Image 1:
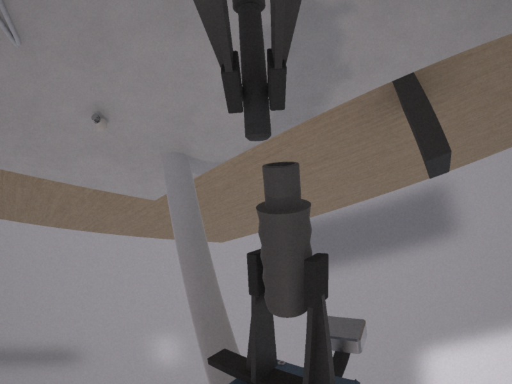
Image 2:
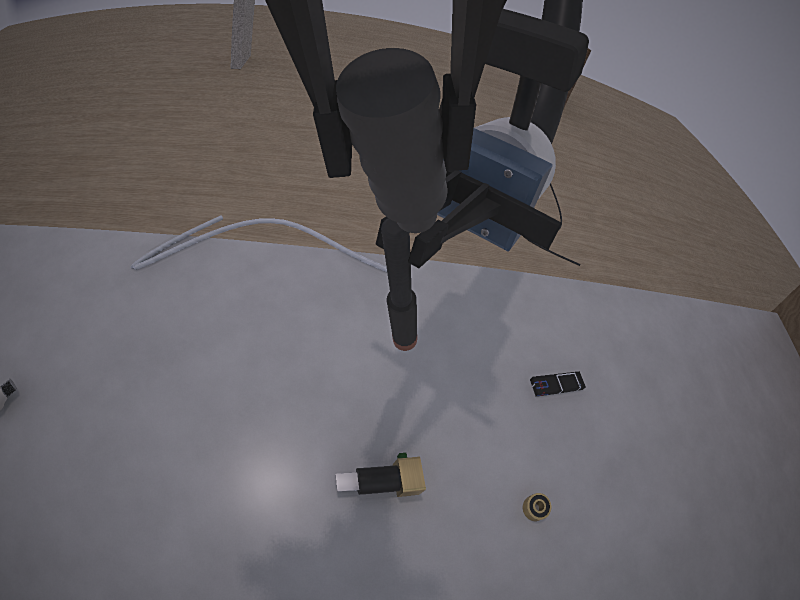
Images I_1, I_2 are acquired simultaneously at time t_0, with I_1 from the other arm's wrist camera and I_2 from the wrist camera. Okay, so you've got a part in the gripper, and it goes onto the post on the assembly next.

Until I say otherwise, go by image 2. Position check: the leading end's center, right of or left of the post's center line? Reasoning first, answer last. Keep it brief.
Leading end at (416, 214), post at (395, 225)
Gap along the axis ≈ 11.1 mm
Pushed straight on, it lands at (416, 231)
Its miss has a component of 21.0 px right
Scale that way ≈ 2.59 px/mm
Offset = 21.0 / 2.59 = 8.1 mm
So: Right
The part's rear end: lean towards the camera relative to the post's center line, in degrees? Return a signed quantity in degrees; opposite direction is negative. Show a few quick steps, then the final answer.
Leading end at (416, 214)
50 mm back along its center line: (397, 132)
If it were straight, that would be at (414, 106)
The difference has a component of 21.7 px closer to the camera
At about 2.42 px/mm, that's 21.7 / 2.42 = 9.0 mm
Its rear end leans asin(9.0 / 50) = 10° that way, so its leading end points farther from the camera
So: 10
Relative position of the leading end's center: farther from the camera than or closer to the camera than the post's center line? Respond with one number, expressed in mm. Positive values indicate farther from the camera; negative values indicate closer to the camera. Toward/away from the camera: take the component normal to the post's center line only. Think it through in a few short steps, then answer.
Image 2: leading end at (416, 214), post at (395, 225)
Image 1: leading end at (280, 164), post at (258, 139)
Let g be the gap along the axis, d the offset away from image 2's camera, and s the offset to the right in image 2
s ≈ 8.1 mm
In image 2 it looks 3.5 mm out along the axis: 0.57 g + 0.82 d - 0.04 s = 3.5
In image 1 it looks 10.6 mm out along the axis: 0.99 g - 0.14 d - 0.1 s = 10.6
Solving: g = 11.1 mm, d = -3.0 mm
So: -3.0
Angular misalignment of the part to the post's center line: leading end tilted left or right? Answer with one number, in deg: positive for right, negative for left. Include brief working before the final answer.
Leading end at (416, 214)
50 mm back along its center line: (397, 132)
If it were straight, that would be at (414, 106)
The difference has a component of 19.0 px left
At about 3.83 px/mm, that's 19.0 / 3.83 = 5.0 mm
Its rear end leans asin(5.0 / 50) = 6° that way, so its leading end points right
So: 6
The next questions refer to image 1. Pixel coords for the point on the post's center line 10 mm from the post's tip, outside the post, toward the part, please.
(260, 163)
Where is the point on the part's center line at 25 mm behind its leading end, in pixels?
(284, 221)
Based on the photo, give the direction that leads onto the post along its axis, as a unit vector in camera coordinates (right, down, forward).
[-0.06, -1.00, -0.03]
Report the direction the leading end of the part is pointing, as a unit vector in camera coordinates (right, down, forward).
[-0.09, -0.97, -0.23]
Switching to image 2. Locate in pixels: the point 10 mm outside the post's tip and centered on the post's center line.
(393, 210)
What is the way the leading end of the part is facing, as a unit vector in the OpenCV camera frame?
[0.13, 0.24, 0.96]
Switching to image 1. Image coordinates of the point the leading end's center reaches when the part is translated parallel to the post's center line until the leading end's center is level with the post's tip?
(278, 137)
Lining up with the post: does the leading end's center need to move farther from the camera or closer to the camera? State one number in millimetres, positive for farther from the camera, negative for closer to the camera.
1.9
